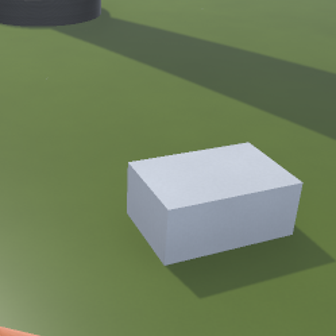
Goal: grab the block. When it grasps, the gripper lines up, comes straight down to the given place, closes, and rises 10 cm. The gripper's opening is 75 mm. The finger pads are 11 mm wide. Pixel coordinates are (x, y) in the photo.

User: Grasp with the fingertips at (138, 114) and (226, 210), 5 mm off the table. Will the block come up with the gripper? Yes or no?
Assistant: No
